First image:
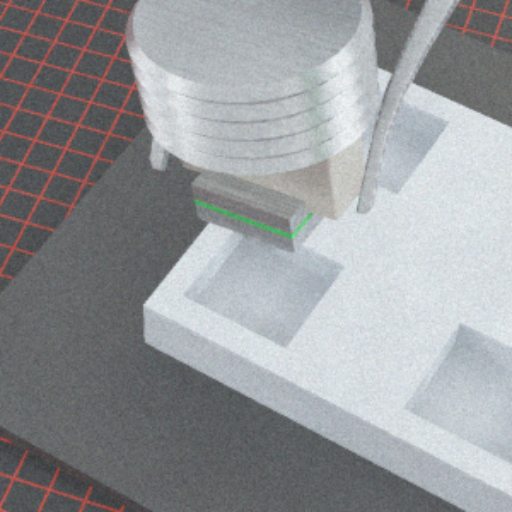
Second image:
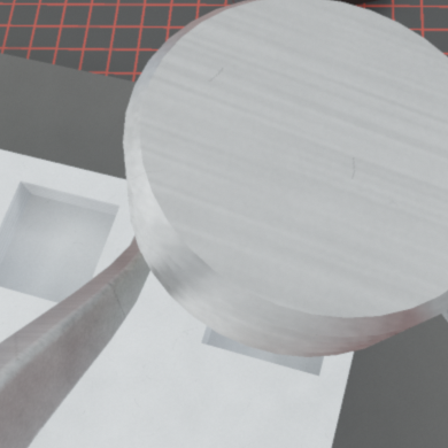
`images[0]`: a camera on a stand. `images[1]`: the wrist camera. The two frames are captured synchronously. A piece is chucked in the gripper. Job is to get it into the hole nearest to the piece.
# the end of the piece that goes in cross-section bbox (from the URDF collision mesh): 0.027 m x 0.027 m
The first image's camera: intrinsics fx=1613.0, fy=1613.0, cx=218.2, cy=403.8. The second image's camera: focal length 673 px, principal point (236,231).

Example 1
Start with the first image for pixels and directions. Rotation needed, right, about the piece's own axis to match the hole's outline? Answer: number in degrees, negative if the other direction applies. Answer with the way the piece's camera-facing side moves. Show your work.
Across its bottom, its midline runs from (232,185) to (323,218)
Matched to the hole, that would run from (231,186) to (324,216)
So it's rolled about 2° left
Final answer: 2
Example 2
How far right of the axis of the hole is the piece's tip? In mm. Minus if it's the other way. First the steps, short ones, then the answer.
Bottom at (277,201), hole at (264,280)
Gap along the axis ≈ 32.6 mm
Pushed straight in, it lands at (271,284)
Its miss has a component of 7.4 px right
Scale that way ≈ 3.95 px/mm
Offset = 7.4 / 3.95 = 1.9 mm
Final answer: 1.9
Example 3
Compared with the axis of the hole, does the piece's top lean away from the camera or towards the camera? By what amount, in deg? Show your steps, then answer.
Bottom at (277,201)
50 mm back along its center line: (248,31)
If it were straight, that would be at (289,48)
The difference has a component of 18.2 px away from the camera
At about 3.42 px/mm, that's 18.2 / 3.42 = 5.3 mm
Its top leans asin(5.3 / 50) = 6° that way, so its bottom points towards the camera
Final answer: 6° away
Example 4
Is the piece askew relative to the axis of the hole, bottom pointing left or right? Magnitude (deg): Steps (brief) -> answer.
Bottom at (277,201)
50 mm back along its center line: (248,31)
If it were straight, that would be at (289,48)
The difference has a component of 41.8 px left
At about 4.74 px/mm, that's 41.8 / 4.74 = 8.8 mm
Its top leans asin(8.8 / 50) = 10° that way, so its bottom points right
Final answer: 10° right
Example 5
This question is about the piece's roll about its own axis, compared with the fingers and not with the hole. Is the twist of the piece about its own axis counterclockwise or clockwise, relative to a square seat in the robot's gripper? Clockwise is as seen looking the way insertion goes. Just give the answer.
Clockwise
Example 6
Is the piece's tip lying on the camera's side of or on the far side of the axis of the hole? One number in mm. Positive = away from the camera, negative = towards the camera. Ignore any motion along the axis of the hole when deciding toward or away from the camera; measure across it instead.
-1.1
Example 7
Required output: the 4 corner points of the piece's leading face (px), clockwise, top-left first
(262,152), (352,183), (294,254), (203,220)
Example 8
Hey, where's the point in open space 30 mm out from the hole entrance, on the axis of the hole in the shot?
(269,204)
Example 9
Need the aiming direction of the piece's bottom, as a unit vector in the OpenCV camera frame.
[0.15, 0.63, 0.76]
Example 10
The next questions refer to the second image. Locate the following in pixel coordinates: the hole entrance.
(275,301)
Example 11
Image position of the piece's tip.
(262,255)
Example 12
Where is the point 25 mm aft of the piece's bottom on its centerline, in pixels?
(285,217)
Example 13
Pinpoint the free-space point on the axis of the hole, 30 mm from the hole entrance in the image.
(272,263)
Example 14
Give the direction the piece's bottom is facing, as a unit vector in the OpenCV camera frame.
[-0.12, 0.30, 0.95]
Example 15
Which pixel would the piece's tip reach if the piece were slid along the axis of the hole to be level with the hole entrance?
(267,299)
